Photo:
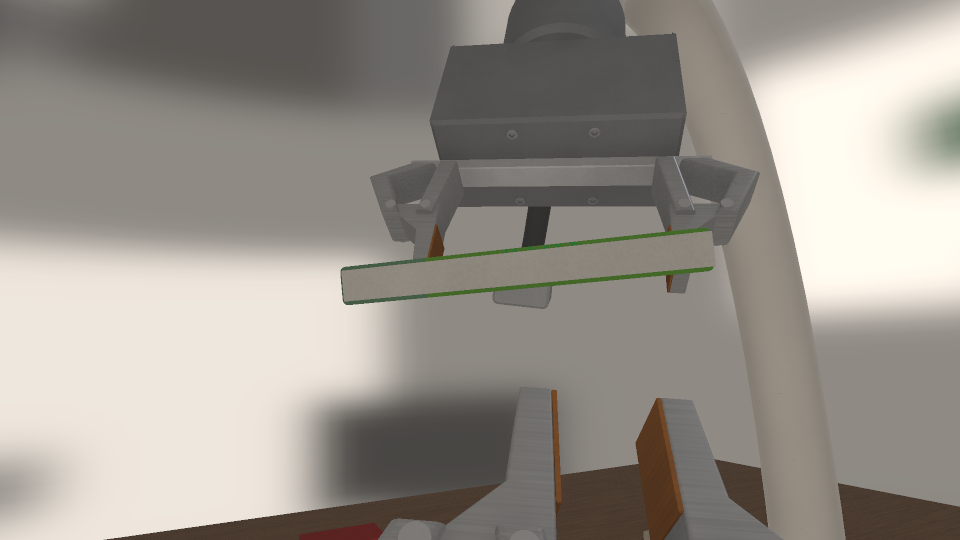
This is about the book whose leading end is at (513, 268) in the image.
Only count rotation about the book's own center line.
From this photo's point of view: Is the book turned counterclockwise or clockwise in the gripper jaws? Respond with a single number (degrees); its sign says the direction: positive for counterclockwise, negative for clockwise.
7
